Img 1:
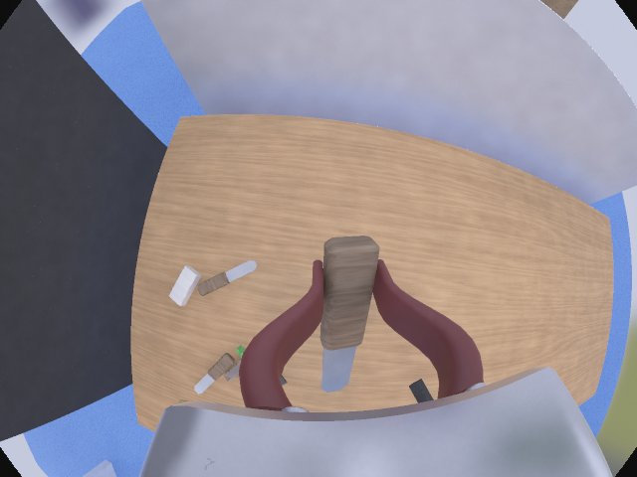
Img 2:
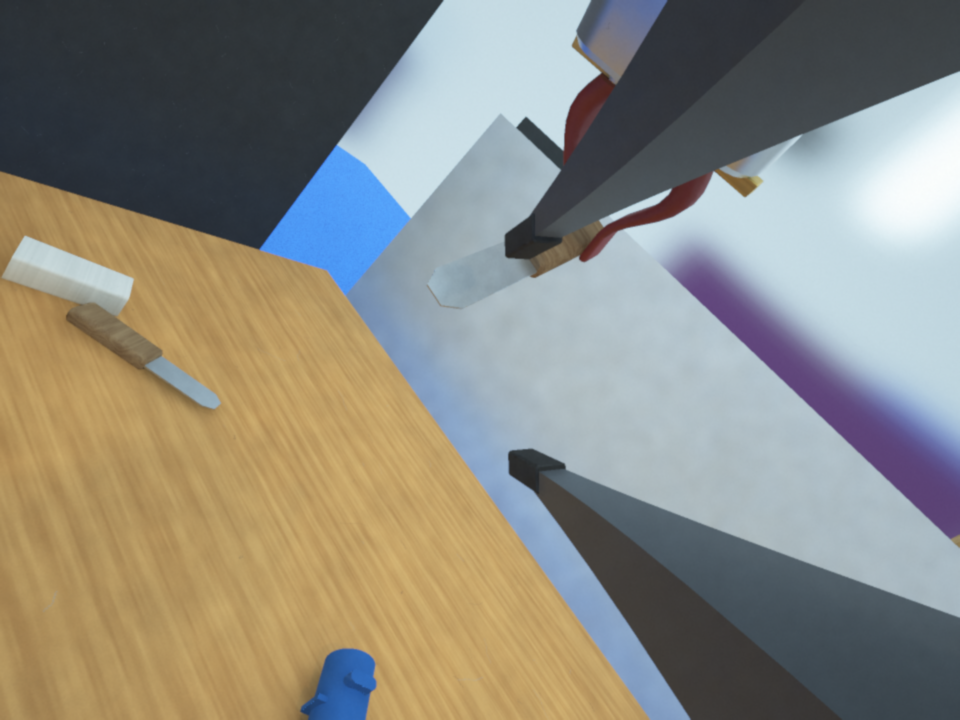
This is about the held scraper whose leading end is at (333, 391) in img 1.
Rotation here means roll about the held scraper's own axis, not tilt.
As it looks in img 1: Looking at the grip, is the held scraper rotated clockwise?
No
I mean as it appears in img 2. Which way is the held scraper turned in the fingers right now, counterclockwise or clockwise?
Clockwise
